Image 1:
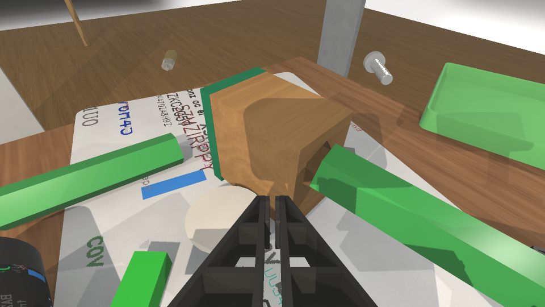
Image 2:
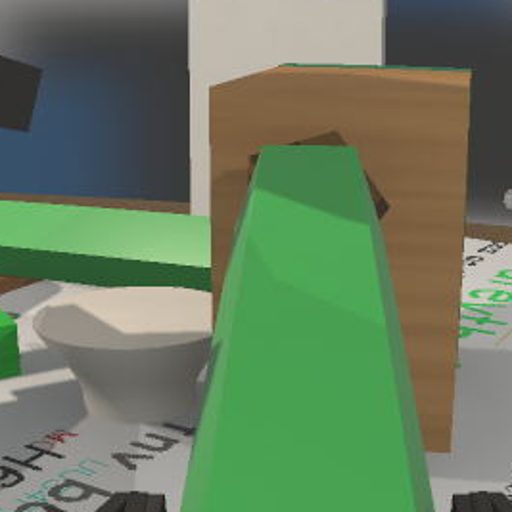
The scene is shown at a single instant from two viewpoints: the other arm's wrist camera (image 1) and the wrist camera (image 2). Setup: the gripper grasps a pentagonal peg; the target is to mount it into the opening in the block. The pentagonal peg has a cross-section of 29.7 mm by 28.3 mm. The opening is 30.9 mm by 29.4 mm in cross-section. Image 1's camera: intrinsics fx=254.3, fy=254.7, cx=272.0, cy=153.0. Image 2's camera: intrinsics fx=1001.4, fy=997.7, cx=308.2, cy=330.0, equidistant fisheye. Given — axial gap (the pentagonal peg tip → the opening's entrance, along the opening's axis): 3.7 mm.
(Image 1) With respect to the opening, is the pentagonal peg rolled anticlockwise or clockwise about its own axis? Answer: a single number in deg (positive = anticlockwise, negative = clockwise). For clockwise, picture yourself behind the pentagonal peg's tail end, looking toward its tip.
-19
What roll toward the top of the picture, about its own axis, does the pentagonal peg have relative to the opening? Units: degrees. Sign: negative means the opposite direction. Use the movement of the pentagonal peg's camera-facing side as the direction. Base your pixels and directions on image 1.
+19
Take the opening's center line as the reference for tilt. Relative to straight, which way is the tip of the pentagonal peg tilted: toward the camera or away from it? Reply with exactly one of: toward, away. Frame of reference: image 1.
toward
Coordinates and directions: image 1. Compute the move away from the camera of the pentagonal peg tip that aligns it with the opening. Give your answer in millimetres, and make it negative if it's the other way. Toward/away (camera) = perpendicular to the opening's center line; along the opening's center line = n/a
+0.2
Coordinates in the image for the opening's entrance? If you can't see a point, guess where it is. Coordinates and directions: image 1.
[317, 163]
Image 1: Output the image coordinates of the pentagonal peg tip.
[322, 166]
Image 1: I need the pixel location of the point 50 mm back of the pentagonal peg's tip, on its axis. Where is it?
[403, 212]
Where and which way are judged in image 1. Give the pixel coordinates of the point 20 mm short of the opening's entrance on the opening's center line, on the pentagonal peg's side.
[346, 181]
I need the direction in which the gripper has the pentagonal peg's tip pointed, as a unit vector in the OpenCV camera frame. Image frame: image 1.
[-0.81, -0.49, 0.31]
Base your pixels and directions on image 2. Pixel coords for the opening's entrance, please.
[311, 203]
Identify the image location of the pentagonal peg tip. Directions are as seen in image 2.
[308, 205]
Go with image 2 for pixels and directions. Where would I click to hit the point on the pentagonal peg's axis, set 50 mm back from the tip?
[308, 307]
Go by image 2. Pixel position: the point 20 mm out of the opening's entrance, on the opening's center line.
[294, 224]
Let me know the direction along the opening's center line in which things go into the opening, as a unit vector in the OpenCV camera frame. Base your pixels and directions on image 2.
[0.16, -0.31, 0.94]
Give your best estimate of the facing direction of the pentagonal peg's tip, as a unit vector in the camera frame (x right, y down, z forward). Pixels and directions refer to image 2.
[0.00, -0.43, 0.90]
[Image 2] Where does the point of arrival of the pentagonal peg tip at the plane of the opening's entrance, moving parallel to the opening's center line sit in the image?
[311, 202]
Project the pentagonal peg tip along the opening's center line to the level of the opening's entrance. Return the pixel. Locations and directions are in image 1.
[318, 163]
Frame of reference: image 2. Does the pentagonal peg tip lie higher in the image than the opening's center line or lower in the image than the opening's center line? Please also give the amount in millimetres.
higher, 0.3 mm
